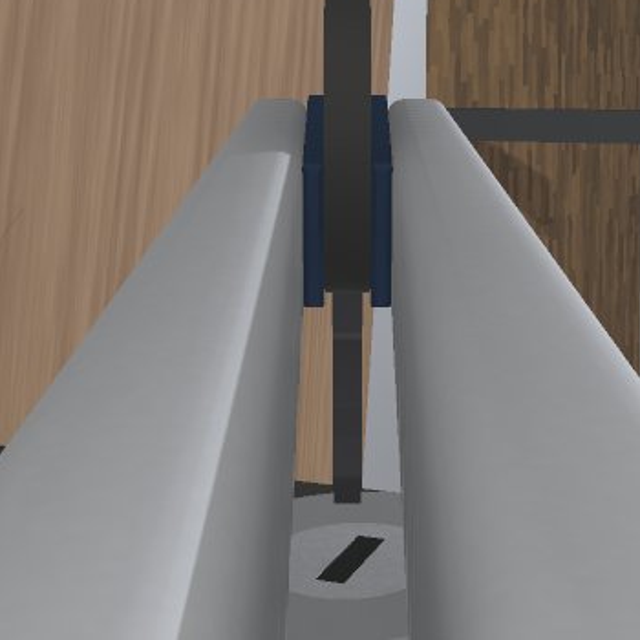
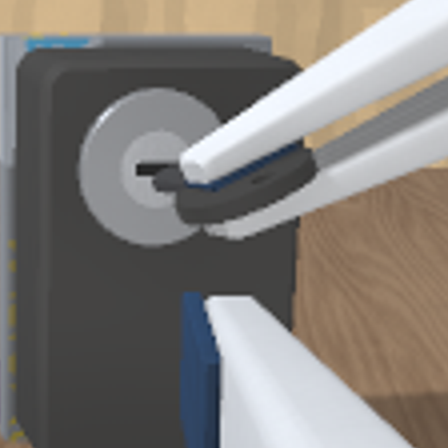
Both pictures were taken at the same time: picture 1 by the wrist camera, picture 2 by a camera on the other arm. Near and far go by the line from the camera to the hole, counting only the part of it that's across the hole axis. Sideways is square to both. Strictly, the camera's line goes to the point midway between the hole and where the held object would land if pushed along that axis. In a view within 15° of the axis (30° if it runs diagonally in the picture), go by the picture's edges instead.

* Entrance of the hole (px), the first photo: (351, 559)
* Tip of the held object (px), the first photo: (347, 495)
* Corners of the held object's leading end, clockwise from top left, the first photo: (333, 486), (361, 486), (361, 504), (333, 504)
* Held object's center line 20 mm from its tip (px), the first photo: (347, 277)
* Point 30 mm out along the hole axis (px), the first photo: (333, 212)
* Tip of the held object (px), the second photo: (166, 174)
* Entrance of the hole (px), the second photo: (158, 169)
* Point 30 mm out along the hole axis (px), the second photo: (206, 198)
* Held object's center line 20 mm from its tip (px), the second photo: (213, 181)
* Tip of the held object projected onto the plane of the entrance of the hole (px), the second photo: (158, 169)
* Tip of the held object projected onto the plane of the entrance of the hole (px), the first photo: (350, 558)
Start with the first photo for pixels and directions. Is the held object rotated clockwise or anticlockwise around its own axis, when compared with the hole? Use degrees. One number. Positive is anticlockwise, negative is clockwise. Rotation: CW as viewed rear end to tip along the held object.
23.1
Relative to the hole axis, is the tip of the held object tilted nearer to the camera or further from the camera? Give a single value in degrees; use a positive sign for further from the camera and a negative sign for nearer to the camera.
9.7
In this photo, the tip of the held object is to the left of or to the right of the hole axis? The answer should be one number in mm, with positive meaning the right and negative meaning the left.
0.0
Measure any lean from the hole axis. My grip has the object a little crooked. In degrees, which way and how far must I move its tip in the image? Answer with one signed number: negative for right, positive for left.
-2.5°
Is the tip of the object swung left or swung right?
It's swung left.
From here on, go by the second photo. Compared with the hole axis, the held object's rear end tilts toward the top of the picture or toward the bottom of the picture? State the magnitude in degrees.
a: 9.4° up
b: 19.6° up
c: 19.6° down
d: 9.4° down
a
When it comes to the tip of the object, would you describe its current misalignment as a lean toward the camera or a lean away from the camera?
Toward
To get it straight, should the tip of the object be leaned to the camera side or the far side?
Lean it 3.5° to the far side.
